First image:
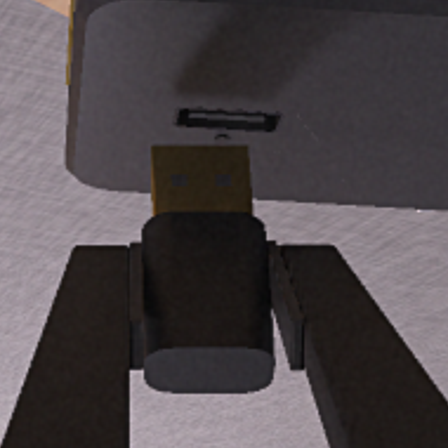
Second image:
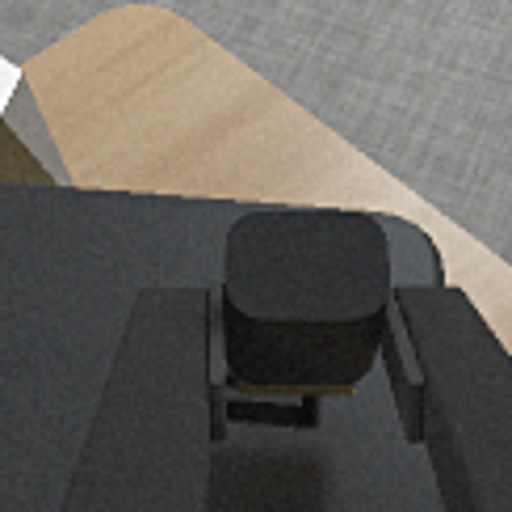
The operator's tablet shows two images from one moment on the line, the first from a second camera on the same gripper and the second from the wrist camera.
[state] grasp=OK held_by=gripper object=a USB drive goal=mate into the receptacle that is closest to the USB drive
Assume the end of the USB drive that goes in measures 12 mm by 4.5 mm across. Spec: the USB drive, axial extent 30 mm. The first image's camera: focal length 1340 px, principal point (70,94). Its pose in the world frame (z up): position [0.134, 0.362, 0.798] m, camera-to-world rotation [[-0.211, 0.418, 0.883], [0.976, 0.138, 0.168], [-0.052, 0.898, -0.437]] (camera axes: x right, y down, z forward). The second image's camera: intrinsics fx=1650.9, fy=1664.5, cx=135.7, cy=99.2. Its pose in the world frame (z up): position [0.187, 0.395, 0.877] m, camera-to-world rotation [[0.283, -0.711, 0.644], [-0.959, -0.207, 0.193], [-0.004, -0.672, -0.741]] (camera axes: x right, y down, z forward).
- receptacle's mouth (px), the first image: (227,120)
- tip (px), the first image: (199,154)
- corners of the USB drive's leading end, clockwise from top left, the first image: (151,143), (248,143), (246,165), (150,165)
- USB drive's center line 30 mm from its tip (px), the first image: (209,370)
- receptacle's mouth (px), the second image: (257,399)
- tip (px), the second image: (294,376)
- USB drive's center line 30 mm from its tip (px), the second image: (307,264)
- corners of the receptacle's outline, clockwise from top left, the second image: (199,372), (318,383), (316,426), (195,415)
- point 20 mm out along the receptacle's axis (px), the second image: (267,287)
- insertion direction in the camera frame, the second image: [0.00, 0.67, 0.74]
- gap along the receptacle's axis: 0.5 cm
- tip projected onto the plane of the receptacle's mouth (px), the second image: (290,402)
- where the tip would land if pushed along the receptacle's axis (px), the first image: (199,118)
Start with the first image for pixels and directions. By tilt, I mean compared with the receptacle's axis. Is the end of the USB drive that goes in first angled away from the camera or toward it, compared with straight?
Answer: away
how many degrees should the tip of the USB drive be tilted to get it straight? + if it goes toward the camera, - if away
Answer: +14°
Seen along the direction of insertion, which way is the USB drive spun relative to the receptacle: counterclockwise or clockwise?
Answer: It's spun counterclockwise.
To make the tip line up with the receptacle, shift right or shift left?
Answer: right
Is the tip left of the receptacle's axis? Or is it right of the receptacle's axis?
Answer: left
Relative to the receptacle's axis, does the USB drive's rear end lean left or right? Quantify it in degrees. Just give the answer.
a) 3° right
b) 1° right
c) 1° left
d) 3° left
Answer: a
